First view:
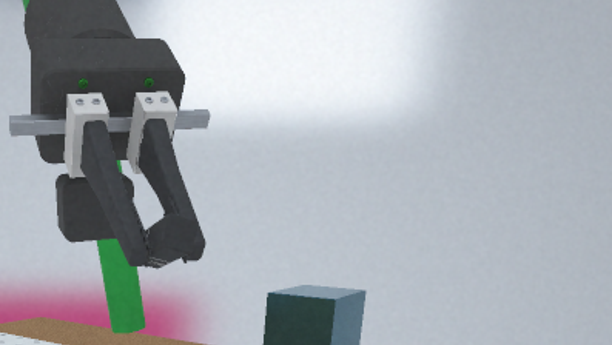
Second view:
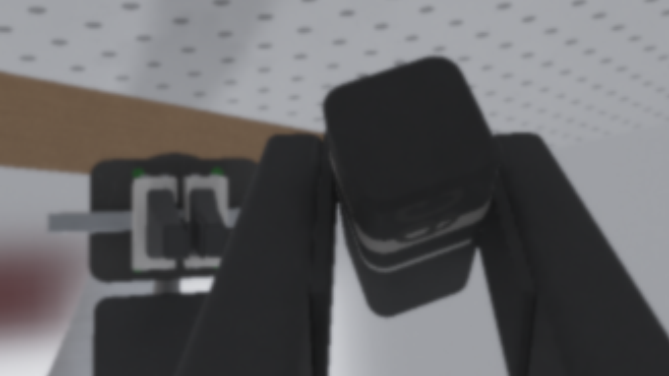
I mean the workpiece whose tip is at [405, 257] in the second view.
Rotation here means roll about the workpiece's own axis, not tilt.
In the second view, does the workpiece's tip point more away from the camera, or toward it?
Away
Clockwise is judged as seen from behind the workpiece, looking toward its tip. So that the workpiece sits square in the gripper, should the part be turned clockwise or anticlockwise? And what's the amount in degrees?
19° clockwise
